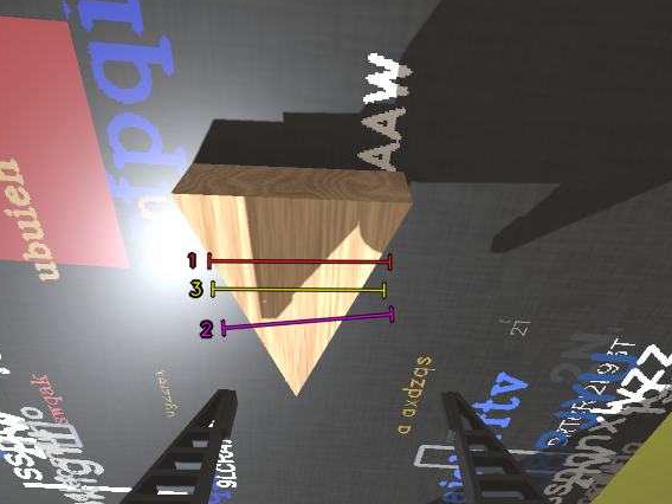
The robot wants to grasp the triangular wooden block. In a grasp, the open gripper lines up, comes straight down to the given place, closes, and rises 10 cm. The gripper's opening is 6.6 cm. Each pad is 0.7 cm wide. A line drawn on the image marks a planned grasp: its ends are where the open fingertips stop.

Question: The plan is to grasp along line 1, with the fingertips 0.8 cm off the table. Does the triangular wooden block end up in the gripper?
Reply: Yes.
